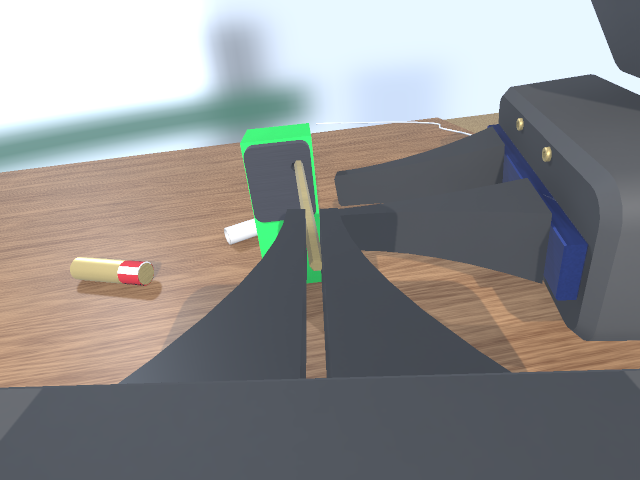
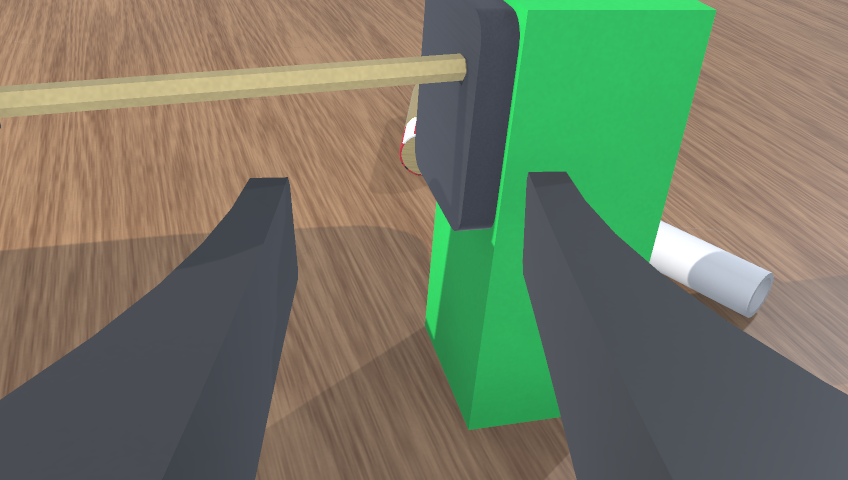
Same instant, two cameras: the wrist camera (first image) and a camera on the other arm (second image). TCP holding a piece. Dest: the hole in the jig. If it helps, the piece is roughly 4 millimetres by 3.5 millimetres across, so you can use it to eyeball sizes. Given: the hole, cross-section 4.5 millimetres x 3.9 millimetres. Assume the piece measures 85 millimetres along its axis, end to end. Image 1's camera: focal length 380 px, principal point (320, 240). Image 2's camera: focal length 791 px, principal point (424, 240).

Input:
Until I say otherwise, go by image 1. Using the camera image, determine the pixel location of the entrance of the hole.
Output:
(295, 166)
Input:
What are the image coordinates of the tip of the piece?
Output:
(298, 163)
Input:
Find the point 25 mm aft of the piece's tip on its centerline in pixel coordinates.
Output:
(302, 183)
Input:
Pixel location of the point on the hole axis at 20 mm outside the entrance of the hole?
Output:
(295, 181)
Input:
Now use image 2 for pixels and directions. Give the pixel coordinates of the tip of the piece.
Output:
(463, 66)
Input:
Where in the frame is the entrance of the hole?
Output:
(460, 71)
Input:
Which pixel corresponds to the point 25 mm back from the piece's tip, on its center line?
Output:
(299, 79)
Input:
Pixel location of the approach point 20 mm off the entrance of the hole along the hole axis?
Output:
(332, 73)
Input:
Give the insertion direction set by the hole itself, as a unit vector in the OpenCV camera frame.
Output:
[0.96, -0.07, 0.25]
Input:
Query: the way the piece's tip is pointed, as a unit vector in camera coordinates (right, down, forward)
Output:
[0.95, -0.13, 0.27]
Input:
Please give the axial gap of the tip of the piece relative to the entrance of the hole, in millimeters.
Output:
0.2
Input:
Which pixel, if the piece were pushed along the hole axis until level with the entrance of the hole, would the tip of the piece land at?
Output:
(464, 66)
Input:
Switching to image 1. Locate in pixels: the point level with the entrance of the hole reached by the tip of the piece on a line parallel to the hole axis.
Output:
(298, 163)
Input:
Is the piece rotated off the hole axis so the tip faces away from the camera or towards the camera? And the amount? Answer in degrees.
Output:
2° towards
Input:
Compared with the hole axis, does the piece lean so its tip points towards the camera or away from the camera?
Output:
Towards
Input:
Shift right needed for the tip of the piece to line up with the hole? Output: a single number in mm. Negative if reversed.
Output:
-1.4
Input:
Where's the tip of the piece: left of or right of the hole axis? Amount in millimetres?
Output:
1.4 mm right
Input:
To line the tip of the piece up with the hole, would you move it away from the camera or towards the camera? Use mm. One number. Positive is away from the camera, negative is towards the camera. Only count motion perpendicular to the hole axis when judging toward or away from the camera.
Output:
+1.4
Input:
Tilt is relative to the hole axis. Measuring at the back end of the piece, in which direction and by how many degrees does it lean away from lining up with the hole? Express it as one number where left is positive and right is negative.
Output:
-3°
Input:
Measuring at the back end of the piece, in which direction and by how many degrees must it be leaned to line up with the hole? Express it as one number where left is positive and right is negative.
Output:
+3°
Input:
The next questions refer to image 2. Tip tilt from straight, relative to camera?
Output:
2° away from the camera.
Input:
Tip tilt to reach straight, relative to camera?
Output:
2° toward the camera.
